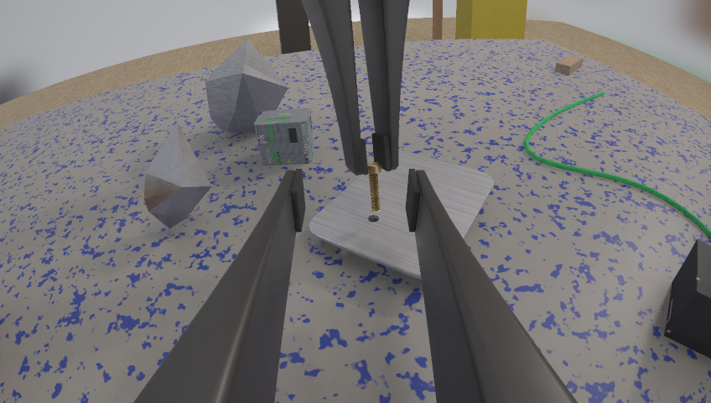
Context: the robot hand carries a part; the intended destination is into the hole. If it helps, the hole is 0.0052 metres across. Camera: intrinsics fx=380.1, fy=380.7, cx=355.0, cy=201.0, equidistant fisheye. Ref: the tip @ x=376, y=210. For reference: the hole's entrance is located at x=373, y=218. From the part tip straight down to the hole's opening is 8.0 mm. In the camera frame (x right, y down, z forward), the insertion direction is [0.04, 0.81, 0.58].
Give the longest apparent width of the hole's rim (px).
11 px
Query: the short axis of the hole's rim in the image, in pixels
7 px
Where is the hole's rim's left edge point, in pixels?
x=367, y=218
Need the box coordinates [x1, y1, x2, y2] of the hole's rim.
[367, 215, 379, 222]
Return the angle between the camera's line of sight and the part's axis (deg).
71 degrees
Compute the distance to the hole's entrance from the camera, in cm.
17.1 cm
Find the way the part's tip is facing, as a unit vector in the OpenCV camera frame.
[0.10, 0.95, 0.29]
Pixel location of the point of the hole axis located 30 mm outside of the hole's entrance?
x=372, y=160
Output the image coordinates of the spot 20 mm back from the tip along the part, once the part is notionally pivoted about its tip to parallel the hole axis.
x=375, y=170
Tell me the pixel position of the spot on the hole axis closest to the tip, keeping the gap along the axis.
x=373, y=204
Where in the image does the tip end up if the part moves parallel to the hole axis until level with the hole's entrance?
x=376, y=224
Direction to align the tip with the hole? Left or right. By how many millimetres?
left, 1.3 mm
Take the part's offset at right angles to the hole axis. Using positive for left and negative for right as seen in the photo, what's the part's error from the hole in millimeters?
-1.3 mm
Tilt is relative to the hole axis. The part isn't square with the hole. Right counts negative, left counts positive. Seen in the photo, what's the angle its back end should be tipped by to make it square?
-4°
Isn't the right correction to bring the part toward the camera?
No
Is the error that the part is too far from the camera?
No
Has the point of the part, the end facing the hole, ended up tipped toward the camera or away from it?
Toward the camera
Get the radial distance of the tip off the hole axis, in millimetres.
4.8 mm
